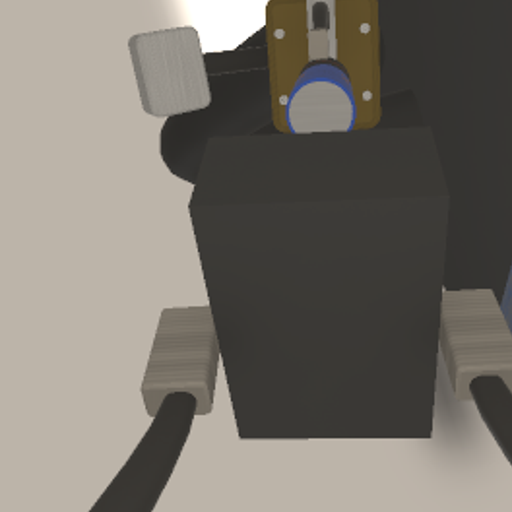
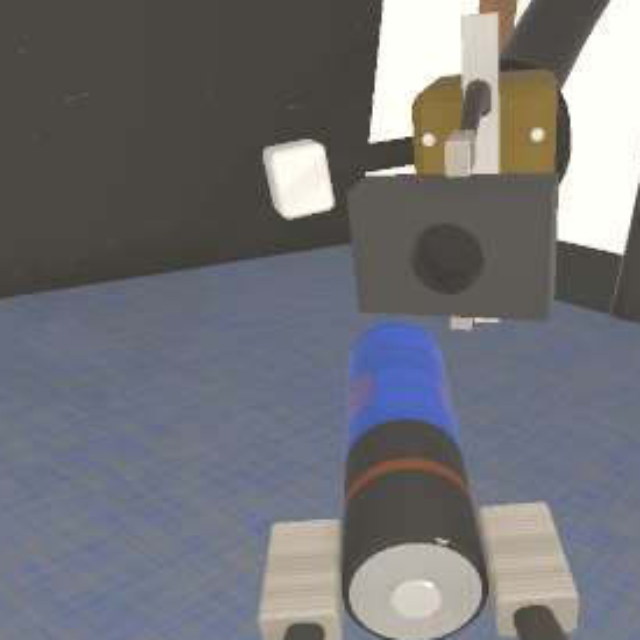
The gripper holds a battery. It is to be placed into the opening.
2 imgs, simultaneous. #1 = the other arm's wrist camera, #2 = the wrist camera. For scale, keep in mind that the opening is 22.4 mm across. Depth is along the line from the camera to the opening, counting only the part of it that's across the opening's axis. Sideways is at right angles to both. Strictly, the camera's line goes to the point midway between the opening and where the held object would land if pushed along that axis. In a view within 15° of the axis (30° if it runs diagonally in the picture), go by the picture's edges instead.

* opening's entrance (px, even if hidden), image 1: (328, 256)
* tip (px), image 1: (320, 113)
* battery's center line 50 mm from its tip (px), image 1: (323, 89)
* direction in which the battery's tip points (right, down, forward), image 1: [-0.07, 0.29, -0.95]
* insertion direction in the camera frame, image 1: [-0.05, 0.58, -0.82]
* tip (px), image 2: (395, 363)
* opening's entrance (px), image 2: (446, 259)
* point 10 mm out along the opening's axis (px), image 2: (439, 272)
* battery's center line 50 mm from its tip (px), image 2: (407, 505)
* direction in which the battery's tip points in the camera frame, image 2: [-0.01, -0.50, 0.87]
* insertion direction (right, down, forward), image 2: [0.30, -0.50, 0.81]
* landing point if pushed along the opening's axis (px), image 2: (458, 252)
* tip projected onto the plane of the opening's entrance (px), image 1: (318, 270)
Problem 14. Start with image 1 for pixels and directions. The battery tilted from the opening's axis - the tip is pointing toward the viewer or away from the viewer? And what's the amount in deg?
toward, 18°
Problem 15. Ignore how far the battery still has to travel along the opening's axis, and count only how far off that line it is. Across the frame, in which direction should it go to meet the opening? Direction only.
right
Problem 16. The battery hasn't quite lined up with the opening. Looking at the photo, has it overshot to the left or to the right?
It has overshot to the left.
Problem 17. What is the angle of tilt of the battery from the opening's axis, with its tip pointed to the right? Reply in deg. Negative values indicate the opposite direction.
-1
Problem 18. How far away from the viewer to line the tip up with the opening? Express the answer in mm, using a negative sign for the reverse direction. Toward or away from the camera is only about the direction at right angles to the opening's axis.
-4
